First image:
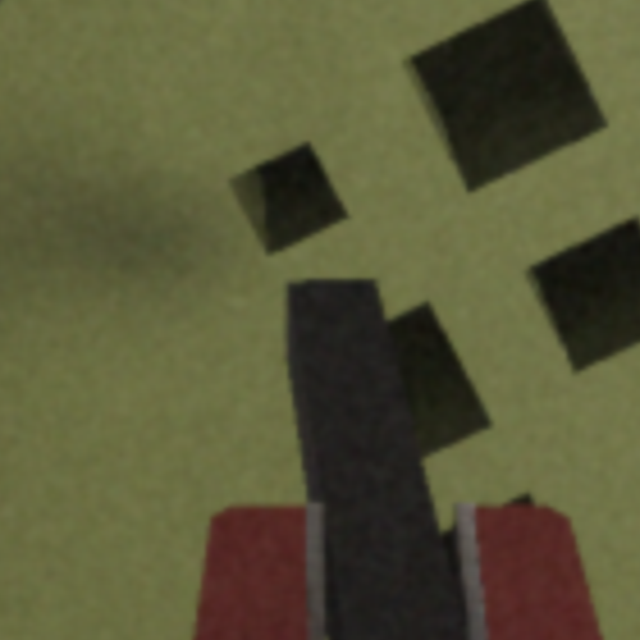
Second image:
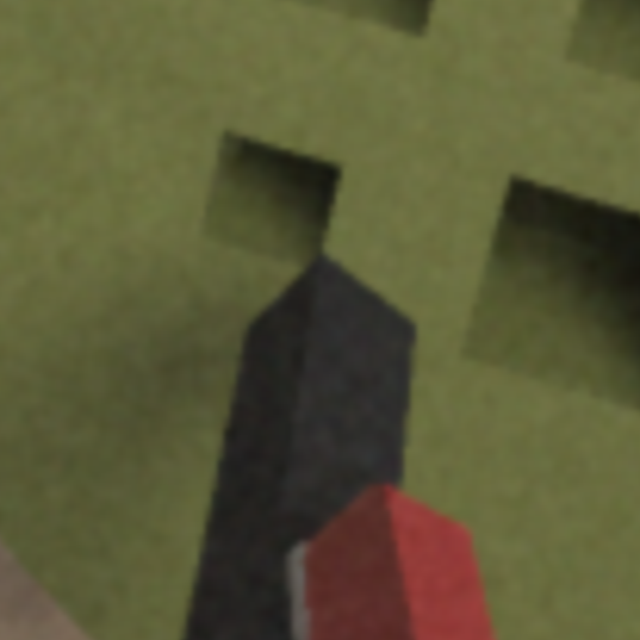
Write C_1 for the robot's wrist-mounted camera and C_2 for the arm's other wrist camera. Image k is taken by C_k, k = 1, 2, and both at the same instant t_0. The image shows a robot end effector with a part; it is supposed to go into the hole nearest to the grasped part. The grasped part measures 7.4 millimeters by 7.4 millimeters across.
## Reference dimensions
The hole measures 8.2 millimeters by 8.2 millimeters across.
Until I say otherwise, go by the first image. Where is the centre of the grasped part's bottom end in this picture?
(330, 316)

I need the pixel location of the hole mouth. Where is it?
(288, 199)

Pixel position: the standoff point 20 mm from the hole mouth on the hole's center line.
(297, 291)

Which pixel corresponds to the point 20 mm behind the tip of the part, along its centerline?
(358, 454)

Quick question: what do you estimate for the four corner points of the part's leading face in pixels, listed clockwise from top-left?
(286, 278), (375, 275), (373, 354), (285, 357)

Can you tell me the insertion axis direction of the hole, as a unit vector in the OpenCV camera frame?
[-0.03, -0.21, 0.98]

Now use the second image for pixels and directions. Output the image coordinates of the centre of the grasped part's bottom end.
(331, 322)

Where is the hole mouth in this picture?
(270, 201)

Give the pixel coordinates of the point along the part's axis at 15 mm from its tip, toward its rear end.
(310, 466)

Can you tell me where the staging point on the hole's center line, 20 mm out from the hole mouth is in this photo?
(203, 358)

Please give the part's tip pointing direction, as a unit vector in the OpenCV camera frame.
[0.16, -0.34, 0.93]

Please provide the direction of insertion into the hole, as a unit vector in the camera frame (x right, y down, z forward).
[0.25, -0.31, 0.92]

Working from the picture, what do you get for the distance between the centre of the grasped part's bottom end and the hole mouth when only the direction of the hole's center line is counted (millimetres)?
12

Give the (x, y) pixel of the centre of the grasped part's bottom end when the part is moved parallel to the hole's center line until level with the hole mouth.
(364, 227)

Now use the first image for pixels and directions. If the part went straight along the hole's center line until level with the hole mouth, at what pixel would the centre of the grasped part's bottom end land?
(322, 257)

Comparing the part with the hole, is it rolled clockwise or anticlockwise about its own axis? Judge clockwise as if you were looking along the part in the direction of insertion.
Clockwise

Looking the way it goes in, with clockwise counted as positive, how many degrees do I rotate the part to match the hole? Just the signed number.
-27

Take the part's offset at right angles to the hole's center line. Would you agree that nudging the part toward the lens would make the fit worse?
No

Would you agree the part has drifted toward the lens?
No

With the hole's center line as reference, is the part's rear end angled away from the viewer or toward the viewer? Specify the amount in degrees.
5° away

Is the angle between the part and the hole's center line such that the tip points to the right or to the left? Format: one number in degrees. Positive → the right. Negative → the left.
-2

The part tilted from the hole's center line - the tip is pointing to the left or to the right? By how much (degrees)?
2° left

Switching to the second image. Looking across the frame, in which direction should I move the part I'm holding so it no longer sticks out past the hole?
To the left.

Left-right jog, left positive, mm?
6 mm
